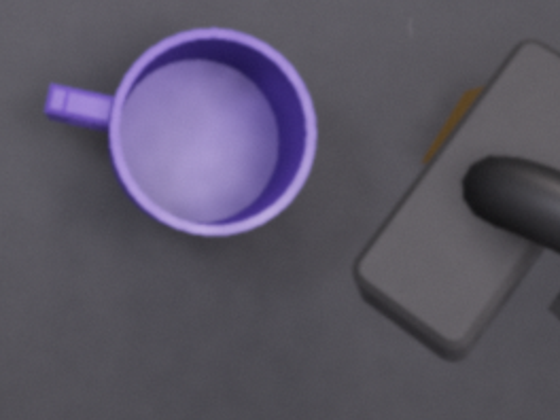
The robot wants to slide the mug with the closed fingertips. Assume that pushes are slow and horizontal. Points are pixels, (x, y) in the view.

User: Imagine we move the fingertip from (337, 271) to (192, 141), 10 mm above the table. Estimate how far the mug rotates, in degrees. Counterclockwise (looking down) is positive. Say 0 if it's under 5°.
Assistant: 0
